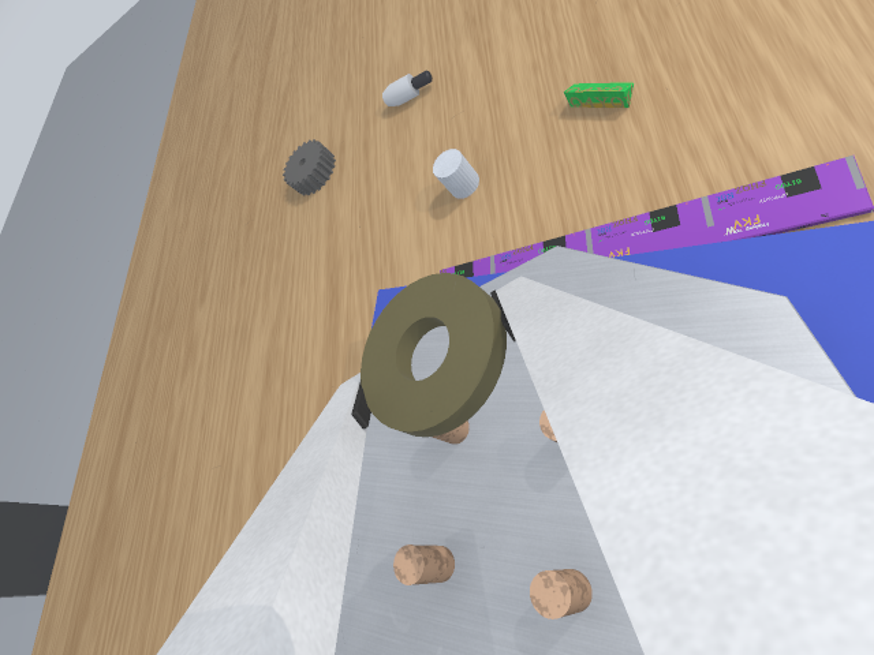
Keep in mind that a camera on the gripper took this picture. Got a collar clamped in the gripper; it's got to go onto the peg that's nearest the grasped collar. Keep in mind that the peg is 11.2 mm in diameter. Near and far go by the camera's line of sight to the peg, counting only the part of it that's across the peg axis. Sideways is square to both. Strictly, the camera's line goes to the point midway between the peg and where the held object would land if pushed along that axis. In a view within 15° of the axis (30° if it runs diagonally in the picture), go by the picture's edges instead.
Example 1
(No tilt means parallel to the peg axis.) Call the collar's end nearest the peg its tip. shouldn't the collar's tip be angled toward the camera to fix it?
no
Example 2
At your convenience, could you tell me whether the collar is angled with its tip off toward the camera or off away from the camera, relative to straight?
Toward
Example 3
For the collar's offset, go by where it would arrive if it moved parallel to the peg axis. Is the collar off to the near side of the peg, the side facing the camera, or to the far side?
far
